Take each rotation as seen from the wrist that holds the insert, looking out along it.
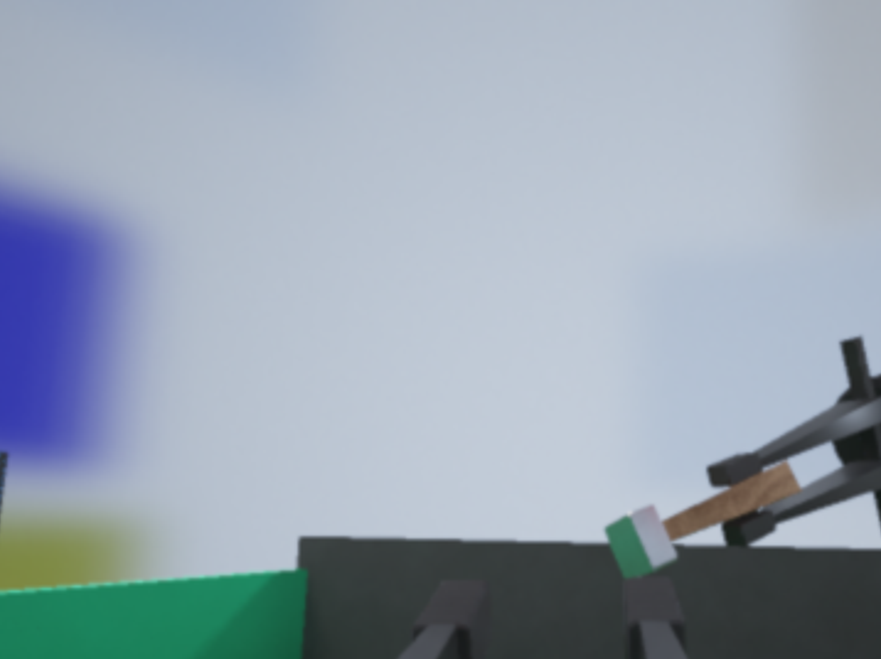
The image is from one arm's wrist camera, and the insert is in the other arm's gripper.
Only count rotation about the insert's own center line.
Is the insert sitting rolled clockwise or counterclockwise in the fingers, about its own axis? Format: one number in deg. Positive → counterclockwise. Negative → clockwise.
-17

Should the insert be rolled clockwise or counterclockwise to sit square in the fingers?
counterclockwise
